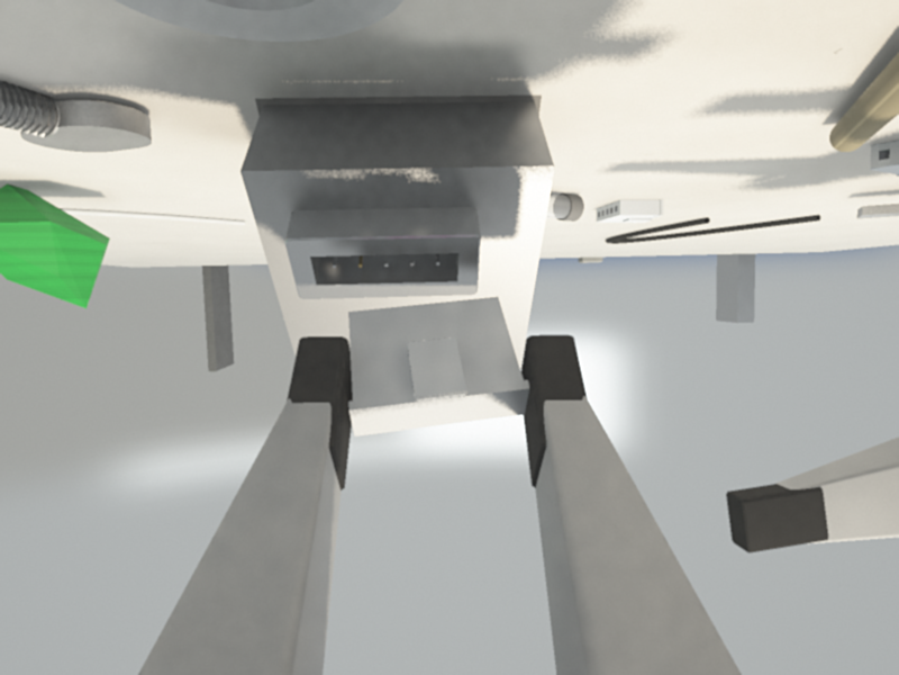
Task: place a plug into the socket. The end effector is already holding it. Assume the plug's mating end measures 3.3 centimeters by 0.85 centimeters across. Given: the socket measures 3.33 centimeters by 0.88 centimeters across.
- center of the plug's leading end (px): [424, 316]
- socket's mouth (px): [386, 269]
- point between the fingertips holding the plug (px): [437, 360]
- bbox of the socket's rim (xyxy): [309, 253, 458, 285]
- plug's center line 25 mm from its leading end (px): [440, 407]
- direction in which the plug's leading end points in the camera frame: [-0.15, -0.74, 0.65]
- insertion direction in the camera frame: [-0.05, -0.75, 0.66]
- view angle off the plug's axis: 47°
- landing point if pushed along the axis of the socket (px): [423, 283]
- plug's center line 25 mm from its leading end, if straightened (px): [427, 409]

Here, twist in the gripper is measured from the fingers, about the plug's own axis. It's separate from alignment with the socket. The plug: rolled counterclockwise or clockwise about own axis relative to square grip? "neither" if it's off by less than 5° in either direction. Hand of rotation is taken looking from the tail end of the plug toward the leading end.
neither

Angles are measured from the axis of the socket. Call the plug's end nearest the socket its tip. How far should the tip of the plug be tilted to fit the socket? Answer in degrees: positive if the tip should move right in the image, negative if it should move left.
+6°

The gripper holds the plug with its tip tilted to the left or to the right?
The tip is tilted to the left.

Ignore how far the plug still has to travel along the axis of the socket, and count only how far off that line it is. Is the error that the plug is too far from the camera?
Yes
